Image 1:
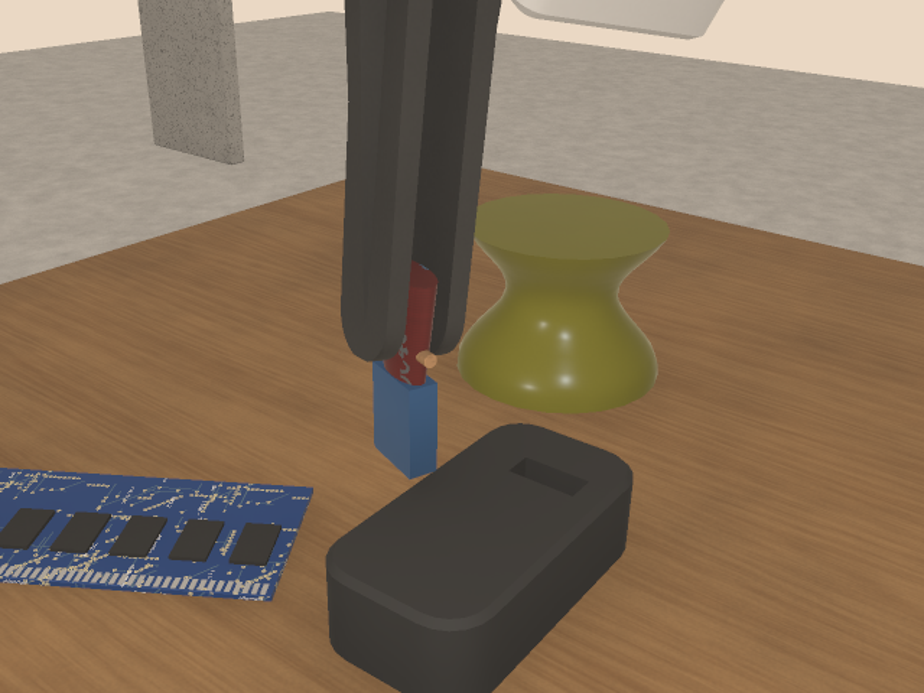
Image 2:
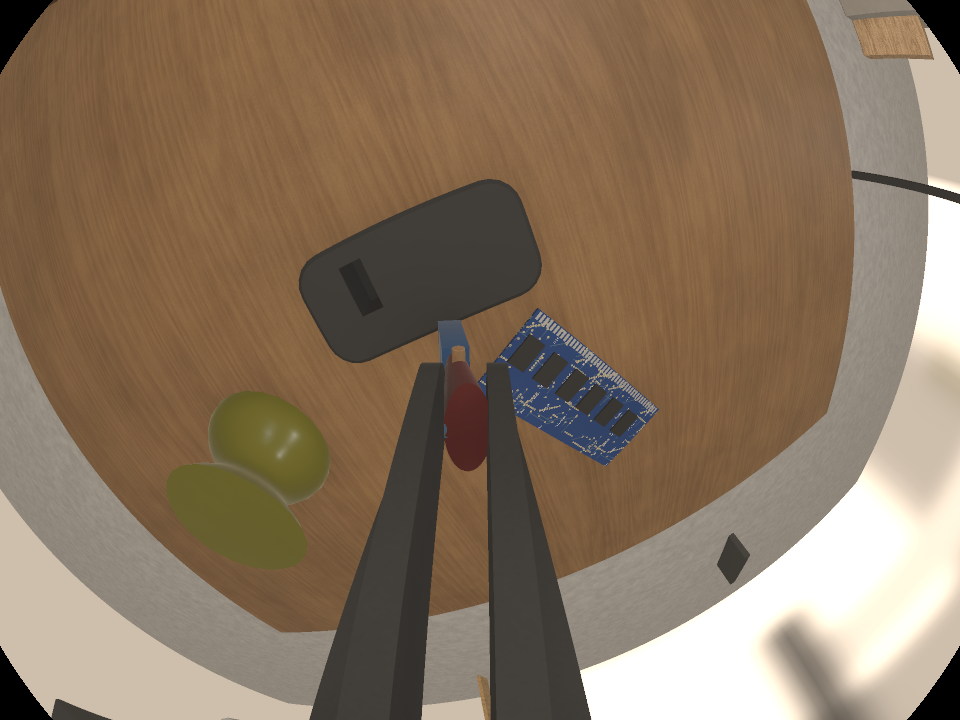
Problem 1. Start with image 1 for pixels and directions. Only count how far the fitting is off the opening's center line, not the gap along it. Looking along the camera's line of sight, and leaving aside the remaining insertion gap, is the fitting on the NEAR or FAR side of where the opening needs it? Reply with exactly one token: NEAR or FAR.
FAR

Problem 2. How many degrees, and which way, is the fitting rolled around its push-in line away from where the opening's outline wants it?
21° clockwise.

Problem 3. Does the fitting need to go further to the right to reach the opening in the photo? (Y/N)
Y
